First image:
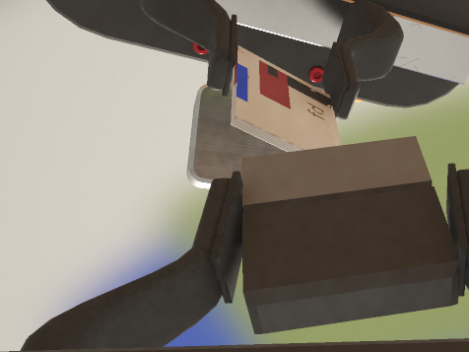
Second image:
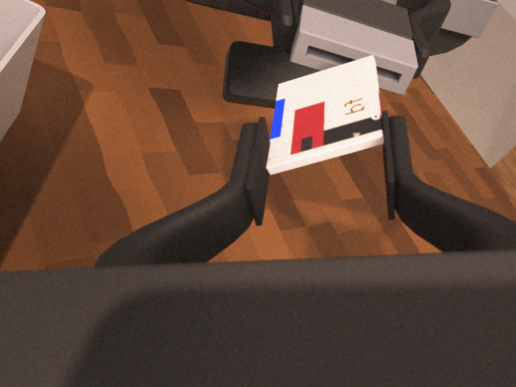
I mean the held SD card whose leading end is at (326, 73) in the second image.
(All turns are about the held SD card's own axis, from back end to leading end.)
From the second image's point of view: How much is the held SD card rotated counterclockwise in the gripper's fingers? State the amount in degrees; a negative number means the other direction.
15
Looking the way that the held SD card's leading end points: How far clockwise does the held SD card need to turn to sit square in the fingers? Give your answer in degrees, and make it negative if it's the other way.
15
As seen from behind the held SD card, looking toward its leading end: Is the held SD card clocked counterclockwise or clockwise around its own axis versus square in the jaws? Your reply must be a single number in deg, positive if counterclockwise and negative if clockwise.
15
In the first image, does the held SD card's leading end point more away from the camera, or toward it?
toward
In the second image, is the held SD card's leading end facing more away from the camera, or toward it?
away
